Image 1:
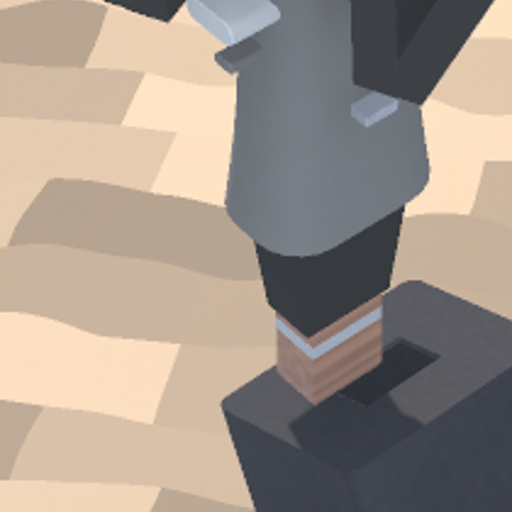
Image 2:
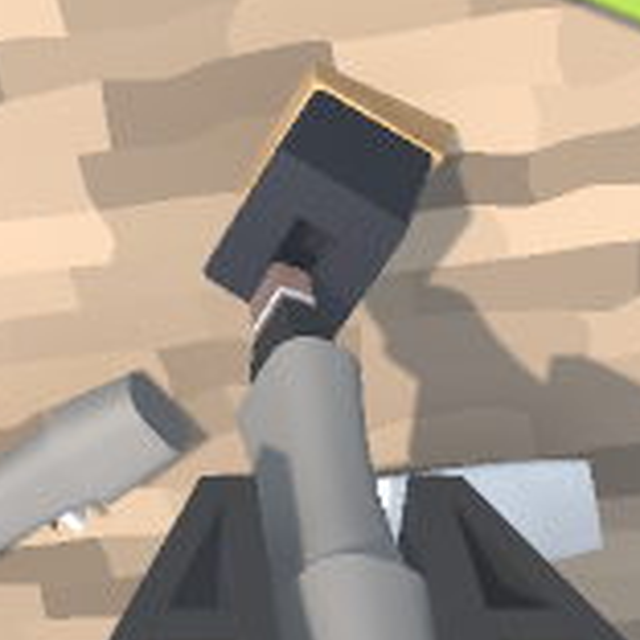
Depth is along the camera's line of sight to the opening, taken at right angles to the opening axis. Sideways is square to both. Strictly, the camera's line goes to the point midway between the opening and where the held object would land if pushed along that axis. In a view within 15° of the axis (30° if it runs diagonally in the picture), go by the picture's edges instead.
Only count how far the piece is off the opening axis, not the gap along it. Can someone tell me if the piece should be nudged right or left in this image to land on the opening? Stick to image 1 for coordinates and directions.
It should be nudged right.

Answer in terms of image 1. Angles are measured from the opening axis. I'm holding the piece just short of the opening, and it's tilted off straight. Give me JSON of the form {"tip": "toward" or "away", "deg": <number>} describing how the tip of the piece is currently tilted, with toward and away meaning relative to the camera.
{"tip": "away", "deg": 18}

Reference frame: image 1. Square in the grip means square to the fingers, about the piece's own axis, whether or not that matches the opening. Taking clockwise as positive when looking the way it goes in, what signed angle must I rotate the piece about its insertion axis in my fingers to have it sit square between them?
-24°

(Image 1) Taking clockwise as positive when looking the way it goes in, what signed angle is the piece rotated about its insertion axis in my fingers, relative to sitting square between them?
24°

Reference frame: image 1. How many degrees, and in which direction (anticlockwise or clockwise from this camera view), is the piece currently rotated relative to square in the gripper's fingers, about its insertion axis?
24°, clockwise

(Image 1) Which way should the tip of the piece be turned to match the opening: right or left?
Right

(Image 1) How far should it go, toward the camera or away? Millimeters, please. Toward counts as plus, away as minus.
-1.8 mm

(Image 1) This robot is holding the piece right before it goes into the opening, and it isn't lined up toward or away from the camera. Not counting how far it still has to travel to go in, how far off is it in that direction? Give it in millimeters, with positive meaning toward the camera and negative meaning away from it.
+1.8 mm

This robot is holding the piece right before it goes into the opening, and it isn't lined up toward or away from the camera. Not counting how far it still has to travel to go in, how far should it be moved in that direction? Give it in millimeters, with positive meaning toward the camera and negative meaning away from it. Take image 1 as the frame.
-1.8 mm
